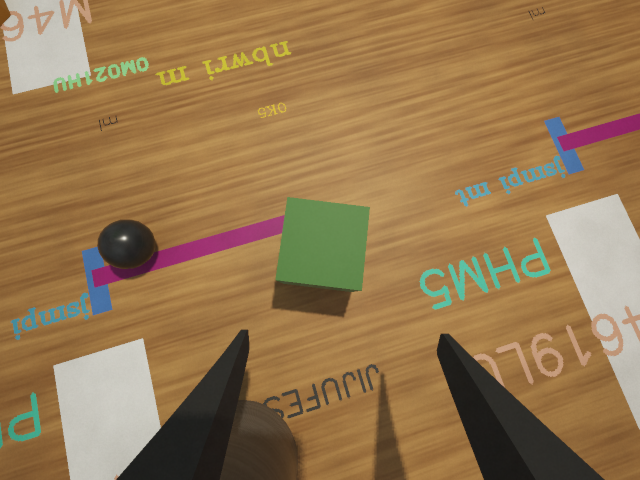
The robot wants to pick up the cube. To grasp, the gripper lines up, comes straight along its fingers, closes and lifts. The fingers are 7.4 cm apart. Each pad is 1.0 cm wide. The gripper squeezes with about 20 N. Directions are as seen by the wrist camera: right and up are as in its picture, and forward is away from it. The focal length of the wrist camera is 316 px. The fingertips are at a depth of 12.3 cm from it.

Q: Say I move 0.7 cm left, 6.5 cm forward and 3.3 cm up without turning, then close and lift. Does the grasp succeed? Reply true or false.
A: true
